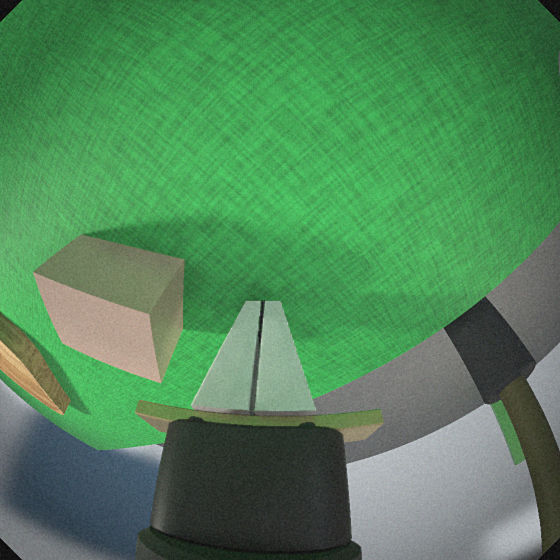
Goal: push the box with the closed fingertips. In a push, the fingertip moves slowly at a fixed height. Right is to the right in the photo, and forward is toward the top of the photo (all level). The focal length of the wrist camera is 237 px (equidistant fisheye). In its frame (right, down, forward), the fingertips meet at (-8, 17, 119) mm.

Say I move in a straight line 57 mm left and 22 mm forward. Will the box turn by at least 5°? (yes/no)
yes
